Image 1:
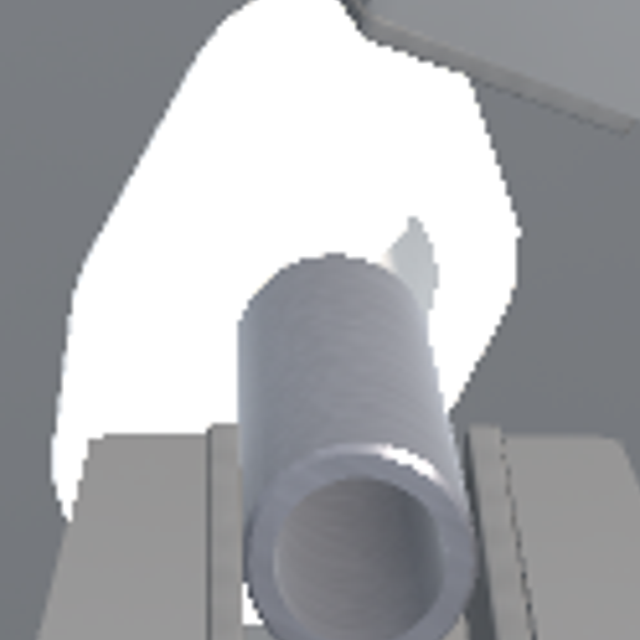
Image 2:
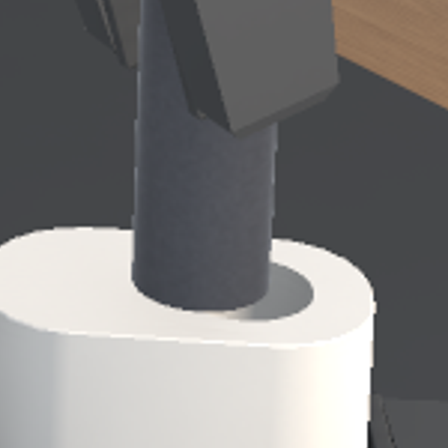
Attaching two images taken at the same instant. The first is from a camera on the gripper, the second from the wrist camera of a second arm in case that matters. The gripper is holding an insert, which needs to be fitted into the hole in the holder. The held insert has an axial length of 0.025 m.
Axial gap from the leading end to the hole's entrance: 1.2 mm
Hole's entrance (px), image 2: (242, 287)
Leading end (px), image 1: (332, 350)
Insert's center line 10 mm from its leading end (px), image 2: (204, 160)
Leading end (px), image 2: (200, 279)
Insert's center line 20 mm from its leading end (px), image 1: (353, 514)
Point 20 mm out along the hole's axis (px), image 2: (253, 49)

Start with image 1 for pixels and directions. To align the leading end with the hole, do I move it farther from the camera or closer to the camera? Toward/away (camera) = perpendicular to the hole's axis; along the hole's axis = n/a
Closer

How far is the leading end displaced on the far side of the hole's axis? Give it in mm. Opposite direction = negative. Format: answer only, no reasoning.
+3.7
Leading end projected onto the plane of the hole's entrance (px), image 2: (199, 293)
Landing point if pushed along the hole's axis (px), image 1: (331, 341)
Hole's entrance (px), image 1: (336, 275)

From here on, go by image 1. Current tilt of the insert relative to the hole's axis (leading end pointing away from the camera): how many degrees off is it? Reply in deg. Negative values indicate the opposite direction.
0

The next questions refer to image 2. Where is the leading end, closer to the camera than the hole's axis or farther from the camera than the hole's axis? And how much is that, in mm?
Closer, 1.6 mm

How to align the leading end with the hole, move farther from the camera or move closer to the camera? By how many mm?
Farther, 1.6 mm
